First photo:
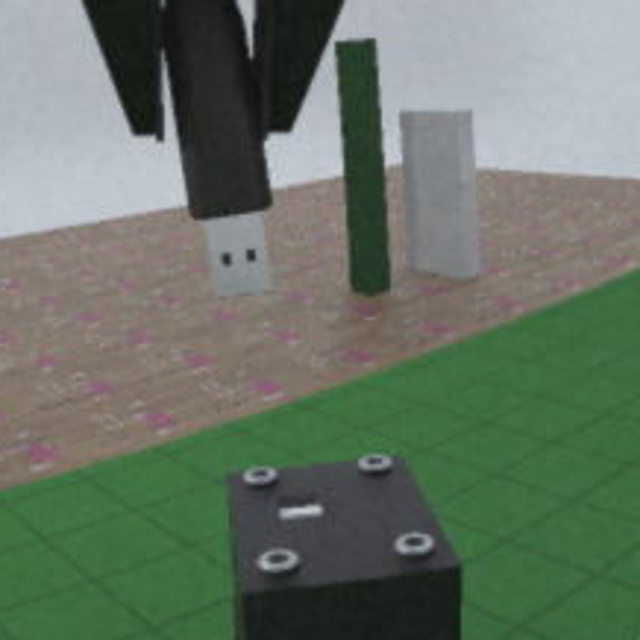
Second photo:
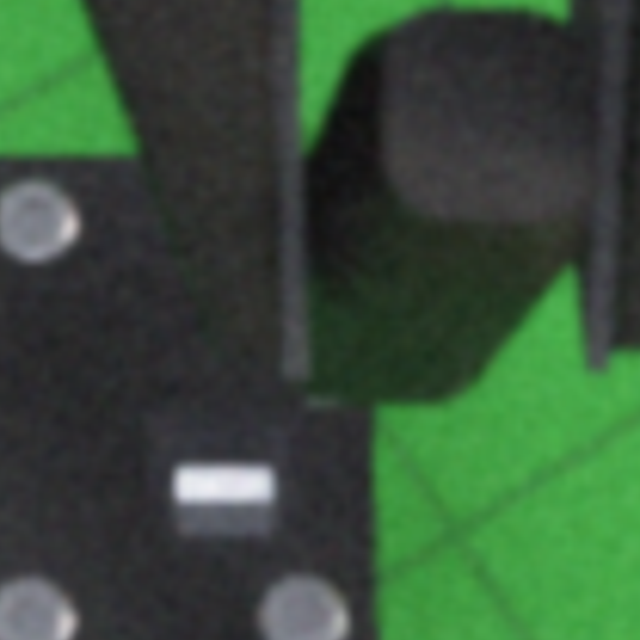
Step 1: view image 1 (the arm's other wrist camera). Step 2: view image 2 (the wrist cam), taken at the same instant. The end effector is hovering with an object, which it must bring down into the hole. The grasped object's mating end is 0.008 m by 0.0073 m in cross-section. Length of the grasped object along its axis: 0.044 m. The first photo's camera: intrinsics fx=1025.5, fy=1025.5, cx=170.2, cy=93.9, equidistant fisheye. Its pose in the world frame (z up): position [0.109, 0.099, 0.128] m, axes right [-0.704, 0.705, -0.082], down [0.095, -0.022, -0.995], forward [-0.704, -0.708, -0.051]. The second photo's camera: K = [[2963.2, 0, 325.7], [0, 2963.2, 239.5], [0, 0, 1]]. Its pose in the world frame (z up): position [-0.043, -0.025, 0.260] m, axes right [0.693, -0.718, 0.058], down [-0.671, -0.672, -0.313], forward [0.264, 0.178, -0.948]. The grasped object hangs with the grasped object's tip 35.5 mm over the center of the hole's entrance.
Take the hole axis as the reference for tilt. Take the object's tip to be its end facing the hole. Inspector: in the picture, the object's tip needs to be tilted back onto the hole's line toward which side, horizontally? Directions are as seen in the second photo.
Right

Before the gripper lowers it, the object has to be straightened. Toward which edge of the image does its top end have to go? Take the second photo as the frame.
Left

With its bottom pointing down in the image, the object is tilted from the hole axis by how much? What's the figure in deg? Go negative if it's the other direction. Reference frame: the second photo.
-2

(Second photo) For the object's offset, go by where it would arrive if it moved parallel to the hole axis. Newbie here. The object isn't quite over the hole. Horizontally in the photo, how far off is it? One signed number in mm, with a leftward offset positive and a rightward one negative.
-6.5 mm

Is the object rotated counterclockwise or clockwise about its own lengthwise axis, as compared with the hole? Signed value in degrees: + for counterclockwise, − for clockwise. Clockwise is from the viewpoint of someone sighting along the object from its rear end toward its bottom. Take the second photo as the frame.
0
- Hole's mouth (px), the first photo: (300, 506)
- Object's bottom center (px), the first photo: (243, 291)
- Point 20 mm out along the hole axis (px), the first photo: (294, 387)
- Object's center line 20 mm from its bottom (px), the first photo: (222, 155)
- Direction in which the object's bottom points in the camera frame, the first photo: [0.16, 0.99, 0.01]
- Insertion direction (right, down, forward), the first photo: [0.08, 1.00, 0.05]
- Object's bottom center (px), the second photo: (350, 346)
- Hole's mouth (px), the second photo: (225, 481)
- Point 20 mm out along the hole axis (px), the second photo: (233, 408)
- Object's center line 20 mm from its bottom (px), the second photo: (403, 256)
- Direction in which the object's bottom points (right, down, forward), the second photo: [-0.13, 0.27, 0.95]
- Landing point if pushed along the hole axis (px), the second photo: (317, 486)
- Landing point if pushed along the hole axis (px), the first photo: (257, 509)
